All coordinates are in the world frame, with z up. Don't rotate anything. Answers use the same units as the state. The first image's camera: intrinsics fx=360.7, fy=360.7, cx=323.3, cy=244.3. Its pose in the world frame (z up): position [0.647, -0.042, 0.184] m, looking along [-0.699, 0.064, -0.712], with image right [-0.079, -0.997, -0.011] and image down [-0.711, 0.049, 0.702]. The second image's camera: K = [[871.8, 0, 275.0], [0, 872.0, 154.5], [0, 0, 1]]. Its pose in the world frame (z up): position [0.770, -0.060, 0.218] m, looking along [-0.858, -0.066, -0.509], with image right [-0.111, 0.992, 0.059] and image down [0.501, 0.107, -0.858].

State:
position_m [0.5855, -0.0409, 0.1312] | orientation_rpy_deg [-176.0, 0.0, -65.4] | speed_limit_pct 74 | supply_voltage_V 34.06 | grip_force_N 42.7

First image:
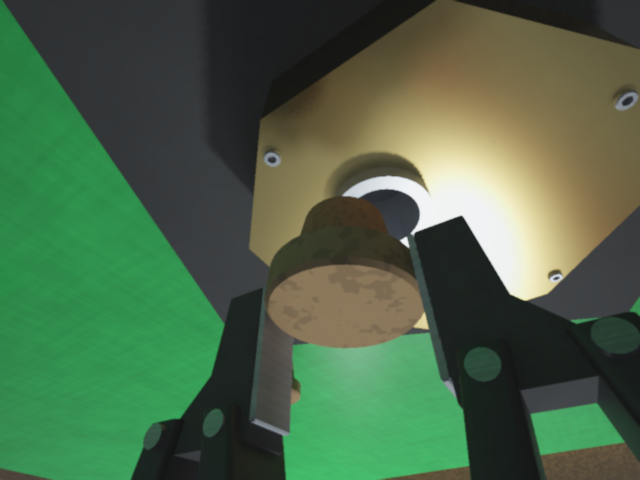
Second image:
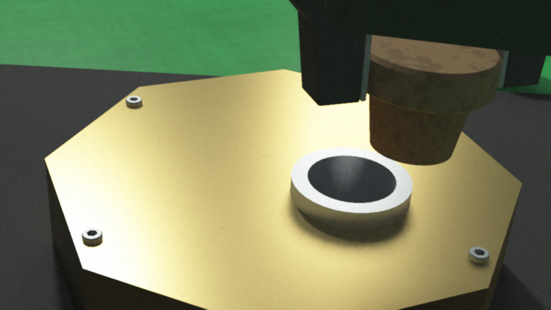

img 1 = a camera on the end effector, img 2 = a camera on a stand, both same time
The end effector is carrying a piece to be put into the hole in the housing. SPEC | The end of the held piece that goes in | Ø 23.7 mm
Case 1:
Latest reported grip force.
42.7 N
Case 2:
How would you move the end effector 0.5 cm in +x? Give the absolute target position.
[0.5905, -0.0409, 0.1312]
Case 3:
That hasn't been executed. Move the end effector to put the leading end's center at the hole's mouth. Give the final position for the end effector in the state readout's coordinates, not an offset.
[0.5689, -0.0534, 0.1100]
